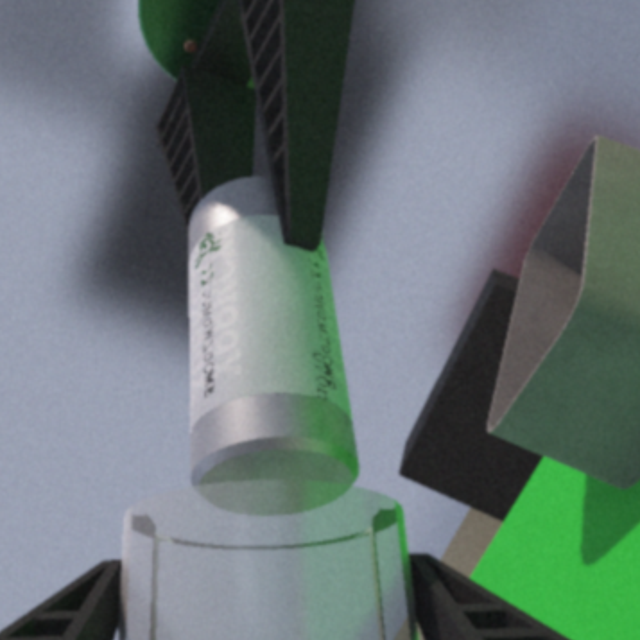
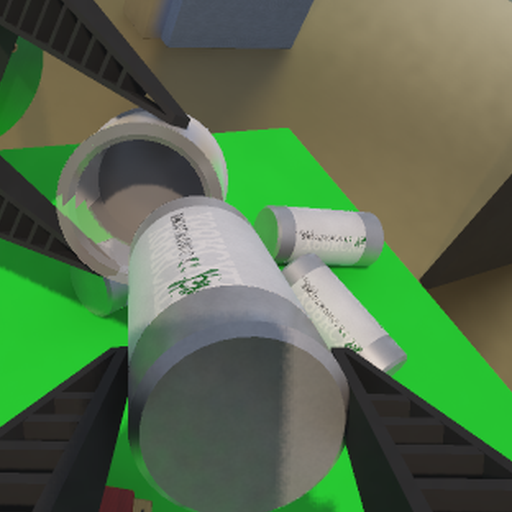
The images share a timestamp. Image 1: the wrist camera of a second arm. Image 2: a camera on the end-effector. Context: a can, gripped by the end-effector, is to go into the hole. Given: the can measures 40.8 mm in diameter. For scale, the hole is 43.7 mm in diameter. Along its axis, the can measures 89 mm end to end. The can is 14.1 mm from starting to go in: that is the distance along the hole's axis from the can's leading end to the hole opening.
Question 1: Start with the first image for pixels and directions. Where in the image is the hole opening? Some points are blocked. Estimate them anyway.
(262, 521)
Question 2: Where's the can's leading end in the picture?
(275, 485)
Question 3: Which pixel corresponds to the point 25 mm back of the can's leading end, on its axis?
(268, 398)
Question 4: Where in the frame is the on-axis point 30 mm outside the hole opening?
(258, 386)
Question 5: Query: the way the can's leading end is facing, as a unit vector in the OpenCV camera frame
[0.04, 0.84, -0.54]
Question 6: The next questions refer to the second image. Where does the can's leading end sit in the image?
(194, 257)
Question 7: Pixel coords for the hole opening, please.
(139, 206)
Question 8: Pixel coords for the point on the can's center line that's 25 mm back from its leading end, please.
(203, 289)
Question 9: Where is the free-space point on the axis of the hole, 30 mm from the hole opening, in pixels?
(125, 231)
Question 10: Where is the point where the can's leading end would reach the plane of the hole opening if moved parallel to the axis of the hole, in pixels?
(196, 244)
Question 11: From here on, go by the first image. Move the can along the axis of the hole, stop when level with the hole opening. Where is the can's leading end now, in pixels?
(277, 544)
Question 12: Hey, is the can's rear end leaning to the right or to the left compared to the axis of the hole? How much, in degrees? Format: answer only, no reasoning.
Left, 2 deg
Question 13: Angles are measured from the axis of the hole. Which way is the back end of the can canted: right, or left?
It's canted left.
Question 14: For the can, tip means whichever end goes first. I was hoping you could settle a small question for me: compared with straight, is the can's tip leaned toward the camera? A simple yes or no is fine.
Yes
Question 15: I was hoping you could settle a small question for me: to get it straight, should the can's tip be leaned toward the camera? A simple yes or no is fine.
No
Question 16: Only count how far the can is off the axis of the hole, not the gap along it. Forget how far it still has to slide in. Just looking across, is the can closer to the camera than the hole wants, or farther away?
farther away
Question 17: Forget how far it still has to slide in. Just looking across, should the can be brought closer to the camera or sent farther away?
closer
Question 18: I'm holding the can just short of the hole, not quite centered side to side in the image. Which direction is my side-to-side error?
Rightward.
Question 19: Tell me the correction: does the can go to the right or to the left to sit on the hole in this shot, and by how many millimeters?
To the left, 3 millimeters
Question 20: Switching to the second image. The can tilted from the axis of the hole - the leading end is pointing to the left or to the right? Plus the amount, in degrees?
Left, 9 deg
